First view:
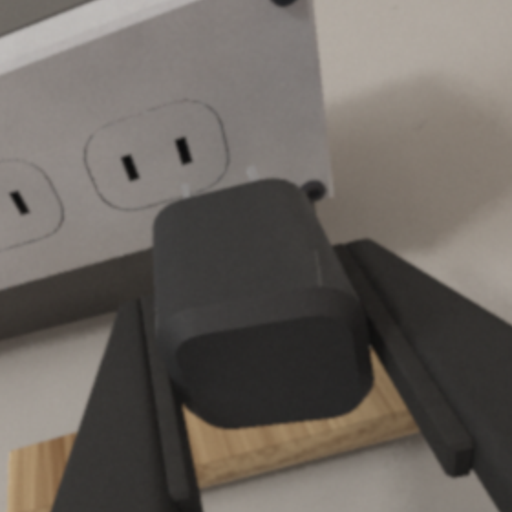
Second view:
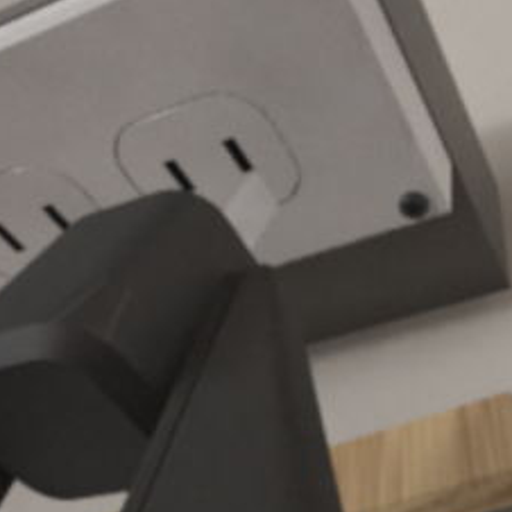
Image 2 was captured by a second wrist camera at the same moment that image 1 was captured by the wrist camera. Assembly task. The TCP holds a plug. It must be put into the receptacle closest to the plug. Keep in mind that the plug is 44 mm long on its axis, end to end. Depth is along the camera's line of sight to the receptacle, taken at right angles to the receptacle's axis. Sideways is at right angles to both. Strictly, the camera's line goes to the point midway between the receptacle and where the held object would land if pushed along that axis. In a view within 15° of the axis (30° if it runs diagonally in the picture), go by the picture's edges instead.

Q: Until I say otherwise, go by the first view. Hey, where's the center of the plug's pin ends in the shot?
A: (220, 186)

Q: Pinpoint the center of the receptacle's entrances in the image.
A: (156, 159)

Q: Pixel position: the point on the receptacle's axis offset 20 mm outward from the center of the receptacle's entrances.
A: (170, 214)

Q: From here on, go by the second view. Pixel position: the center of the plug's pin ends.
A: (232, 199)

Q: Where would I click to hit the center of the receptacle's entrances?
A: (208, 166)

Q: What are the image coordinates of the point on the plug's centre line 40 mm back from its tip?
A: (77, 406)

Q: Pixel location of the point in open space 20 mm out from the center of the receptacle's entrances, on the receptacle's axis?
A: (168, 233)

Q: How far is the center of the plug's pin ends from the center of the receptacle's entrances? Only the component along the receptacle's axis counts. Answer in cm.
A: 1.66 cm

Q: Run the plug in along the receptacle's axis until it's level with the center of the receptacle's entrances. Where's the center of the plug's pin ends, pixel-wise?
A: (258, 147)

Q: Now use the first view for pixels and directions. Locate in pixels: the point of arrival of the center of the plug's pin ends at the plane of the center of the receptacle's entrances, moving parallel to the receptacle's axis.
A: (202, 144)

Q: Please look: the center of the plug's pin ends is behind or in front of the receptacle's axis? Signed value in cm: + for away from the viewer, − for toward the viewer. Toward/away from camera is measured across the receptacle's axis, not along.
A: 0.00

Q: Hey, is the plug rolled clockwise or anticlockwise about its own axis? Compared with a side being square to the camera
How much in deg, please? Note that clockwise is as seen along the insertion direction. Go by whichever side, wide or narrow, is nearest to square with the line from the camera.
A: anticlockwise, 2 deg

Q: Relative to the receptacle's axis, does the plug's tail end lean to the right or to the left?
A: left

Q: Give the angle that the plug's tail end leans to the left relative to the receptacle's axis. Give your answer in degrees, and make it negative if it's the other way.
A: 5

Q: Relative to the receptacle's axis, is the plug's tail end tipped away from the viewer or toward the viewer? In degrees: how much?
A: toward, 5 deg

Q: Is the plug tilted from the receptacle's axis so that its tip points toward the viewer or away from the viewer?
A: away

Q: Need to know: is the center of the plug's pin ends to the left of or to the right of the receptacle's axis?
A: right

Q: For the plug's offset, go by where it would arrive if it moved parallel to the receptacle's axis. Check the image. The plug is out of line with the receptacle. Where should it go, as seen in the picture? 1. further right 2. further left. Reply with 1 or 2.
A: 2

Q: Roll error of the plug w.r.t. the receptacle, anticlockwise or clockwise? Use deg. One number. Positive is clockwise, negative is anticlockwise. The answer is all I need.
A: -1

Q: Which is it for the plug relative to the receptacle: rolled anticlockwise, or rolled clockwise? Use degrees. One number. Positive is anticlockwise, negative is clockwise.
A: 1

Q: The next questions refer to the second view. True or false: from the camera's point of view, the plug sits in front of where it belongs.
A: True

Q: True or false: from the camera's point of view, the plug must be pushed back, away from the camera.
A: True
